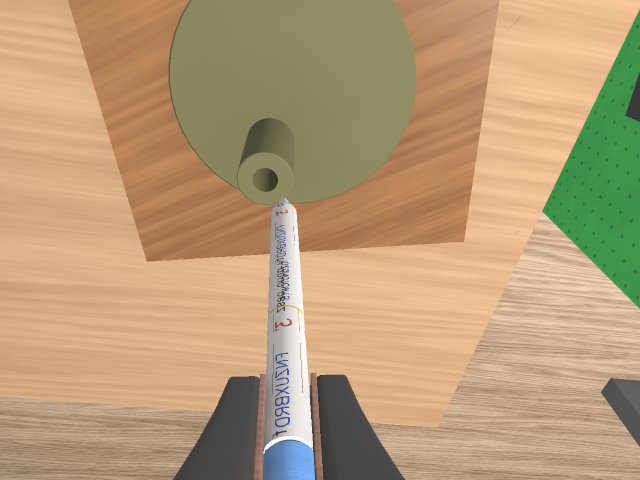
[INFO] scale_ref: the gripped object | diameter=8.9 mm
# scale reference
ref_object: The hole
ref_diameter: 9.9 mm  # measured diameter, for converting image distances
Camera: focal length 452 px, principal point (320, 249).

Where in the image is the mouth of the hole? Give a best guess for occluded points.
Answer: (265, 180)
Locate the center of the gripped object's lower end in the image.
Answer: (283, 197)
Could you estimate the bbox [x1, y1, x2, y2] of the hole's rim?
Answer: [252, 167, 278, 191]
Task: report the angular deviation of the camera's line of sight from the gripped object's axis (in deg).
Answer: 25°
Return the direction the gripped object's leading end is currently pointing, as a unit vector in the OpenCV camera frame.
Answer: [-0.08, -0.53, 0.85]
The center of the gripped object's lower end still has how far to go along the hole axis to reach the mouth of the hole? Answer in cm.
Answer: 0.64 cm
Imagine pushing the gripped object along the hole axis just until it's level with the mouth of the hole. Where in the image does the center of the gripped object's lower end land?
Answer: (284, 190)
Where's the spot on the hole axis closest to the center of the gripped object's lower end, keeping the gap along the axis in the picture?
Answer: (264, 187)
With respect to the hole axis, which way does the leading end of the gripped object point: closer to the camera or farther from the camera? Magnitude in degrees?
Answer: Farther, 1°
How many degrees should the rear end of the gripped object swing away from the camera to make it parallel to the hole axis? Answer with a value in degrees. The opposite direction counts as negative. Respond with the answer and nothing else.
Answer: 1
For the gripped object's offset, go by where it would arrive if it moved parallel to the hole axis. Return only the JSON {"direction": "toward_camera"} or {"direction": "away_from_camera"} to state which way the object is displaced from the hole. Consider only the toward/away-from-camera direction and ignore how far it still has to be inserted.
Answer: {"direction": "away_from_camera"}
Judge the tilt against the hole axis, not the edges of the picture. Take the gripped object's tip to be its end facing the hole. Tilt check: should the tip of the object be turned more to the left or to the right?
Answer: right
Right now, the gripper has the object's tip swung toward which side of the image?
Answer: Left
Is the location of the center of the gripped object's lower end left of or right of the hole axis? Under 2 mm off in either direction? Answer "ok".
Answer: Right
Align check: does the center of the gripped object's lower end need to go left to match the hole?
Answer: Yes
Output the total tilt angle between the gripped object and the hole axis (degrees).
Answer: 2°
